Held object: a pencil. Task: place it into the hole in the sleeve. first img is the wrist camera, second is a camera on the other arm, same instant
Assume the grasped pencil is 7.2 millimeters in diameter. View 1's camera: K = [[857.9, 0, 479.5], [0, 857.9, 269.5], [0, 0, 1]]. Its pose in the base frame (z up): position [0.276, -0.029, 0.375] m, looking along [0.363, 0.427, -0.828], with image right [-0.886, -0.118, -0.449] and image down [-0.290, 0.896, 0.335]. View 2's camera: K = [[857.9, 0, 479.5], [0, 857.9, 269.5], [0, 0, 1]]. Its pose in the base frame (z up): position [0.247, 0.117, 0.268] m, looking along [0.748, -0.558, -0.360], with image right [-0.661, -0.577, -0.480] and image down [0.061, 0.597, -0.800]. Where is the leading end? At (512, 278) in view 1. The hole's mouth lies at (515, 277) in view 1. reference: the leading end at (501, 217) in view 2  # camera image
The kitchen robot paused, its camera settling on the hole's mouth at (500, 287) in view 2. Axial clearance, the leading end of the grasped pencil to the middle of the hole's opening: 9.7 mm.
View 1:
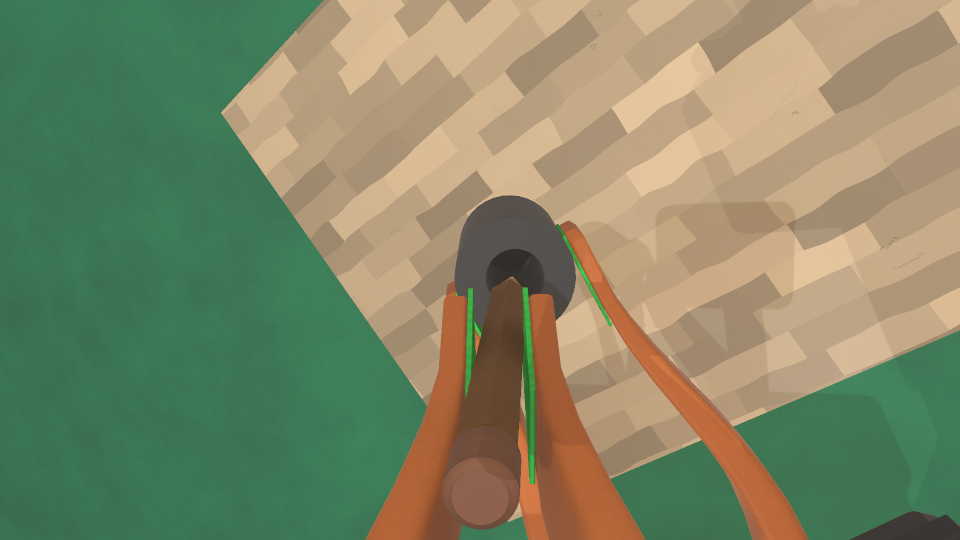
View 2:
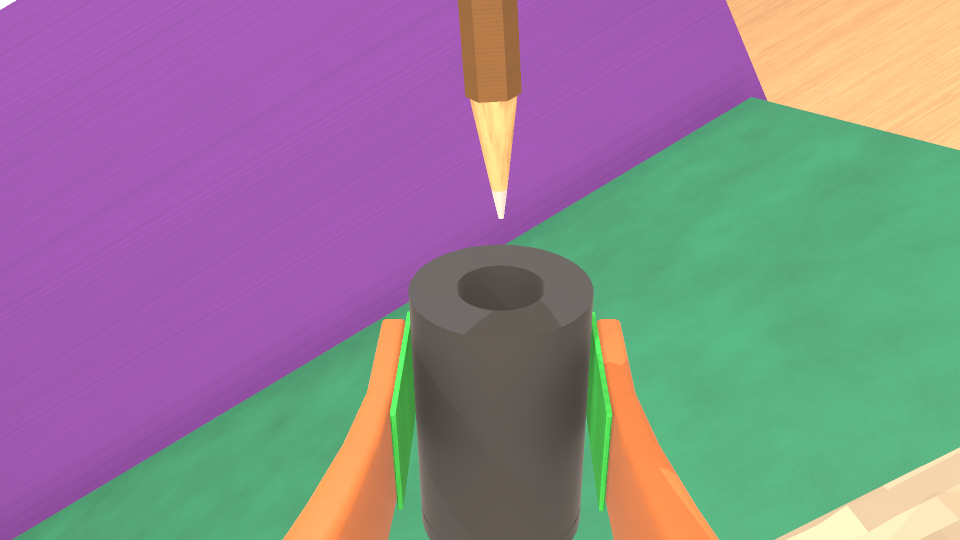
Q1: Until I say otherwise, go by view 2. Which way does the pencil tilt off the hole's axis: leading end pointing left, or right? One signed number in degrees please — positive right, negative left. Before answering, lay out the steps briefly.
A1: Leading end at (501, 217)
20 mm back along its center line: (492, 72)
If it were straight, that would be at (501, 73)
The difference has a component of 9.2 px left
At about 7.96 px/mm, that's 9.2 / 7.96 = 1.2 mm
Its back end leans asin(1.2 / 20) = 3° that way, so its leading end points right
Answer: 3
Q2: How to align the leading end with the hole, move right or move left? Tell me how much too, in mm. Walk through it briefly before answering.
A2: Leading end at (501, 217), hole at (500, 287)
Gap along the axis ≈ 9.7 mm
Pushed straight in, it lands at (501, 279)
Its miss has a component of 0.3 px right
Scale that way ≈ 7.09 px/mm
Offset = 0.3 / 7.09 = 0.0 mm
Answer: 0.0 mm
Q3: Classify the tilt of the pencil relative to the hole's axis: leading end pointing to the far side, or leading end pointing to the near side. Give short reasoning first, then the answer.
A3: Leading end at (501, 217)
20 mm back along its center line: (492, 72)
If it were straight, that would be at (501, 73)
The difference has a component of 1.2 px to the far side
At about 2.29 px/mm, that's 1.2 / 2.29 = 0.5 mm
Its back end leans asin(0.5 / 20) = 1° that way, so its leading end points to the near side
Answer: Near side
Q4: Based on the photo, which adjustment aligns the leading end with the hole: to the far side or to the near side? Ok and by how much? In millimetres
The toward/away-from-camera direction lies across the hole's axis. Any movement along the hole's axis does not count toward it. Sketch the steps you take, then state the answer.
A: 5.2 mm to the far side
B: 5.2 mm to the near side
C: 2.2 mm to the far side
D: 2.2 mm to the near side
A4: View 2: leading end at (501, 217), hole at (500, 287)
View 1: leading end at (512, 278), hole at (515, 277)
Let g be the gap along the axis, d the offset away from view 2's camera, and s the offset to the right in view 2
s ≈ 0.0 mm
In view 2 it looks 9.5 mm out along the axis: 0.86 g + 0.5 d = 9.5
In view 1 it looks 0.0 mm out along the axis: 0.21 g - 0.93 d - 0.3 s = 0.0
Solving: g = 9.8 mm, d = 2.2 mm
Answer: D
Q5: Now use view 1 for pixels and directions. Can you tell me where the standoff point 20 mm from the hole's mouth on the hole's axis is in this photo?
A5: (519, 299)
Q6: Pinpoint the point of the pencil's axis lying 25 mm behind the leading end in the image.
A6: (507, 308)
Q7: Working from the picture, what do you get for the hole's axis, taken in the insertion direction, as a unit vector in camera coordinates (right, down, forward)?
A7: [0.00, -0.20, 0.98]
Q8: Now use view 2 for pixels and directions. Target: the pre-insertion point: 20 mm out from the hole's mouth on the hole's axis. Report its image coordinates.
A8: (500, 152)
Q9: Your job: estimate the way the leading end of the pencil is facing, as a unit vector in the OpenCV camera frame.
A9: [0.07, 0.88, 0.46]
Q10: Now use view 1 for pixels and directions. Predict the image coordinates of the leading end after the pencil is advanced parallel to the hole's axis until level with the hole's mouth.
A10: (510, 269)
